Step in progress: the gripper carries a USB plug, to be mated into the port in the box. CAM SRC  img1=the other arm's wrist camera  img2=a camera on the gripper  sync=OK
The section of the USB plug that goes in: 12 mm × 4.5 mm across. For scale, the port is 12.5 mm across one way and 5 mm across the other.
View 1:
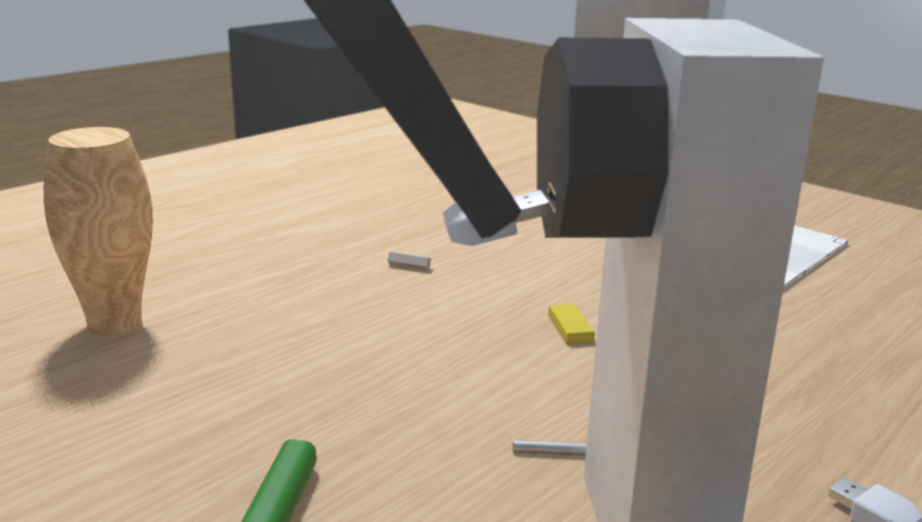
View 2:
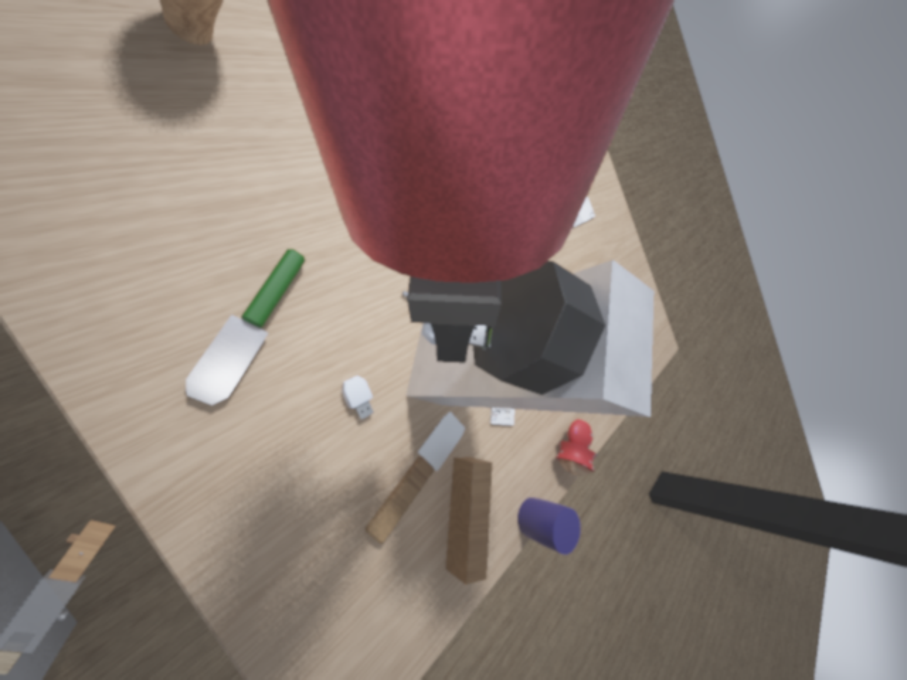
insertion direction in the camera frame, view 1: [1.00, 0.00, 0.08]
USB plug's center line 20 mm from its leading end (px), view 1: x=486, y=217
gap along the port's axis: 2 mm
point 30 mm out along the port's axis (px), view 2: x=441, y=317
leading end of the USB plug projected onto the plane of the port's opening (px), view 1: x=551, y=202
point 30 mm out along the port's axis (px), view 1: x=459, y=197
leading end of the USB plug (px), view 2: x=483, y=336
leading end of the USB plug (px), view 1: x=546, y=202
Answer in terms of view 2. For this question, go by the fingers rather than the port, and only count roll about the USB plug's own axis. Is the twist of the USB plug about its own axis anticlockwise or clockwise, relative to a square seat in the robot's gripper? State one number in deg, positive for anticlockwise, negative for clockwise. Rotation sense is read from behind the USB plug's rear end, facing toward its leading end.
-13.8
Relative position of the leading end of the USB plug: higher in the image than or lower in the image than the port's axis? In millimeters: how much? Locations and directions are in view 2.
1 mm lower
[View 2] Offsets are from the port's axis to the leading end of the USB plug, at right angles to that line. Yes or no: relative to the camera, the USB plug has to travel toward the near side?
Yes
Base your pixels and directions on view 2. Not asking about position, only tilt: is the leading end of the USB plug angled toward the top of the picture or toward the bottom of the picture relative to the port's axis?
up
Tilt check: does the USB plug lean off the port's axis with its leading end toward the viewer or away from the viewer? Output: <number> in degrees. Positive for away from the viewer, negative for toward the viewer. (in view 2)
-11.2
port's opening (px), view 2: x=487, y=336
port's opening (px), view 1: x=552, y=197
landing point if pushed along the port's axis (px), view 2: x=485, y=337
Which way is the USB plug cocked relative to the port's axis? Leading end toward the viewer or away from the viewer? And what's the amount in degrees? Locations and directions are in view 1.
0.6° toward
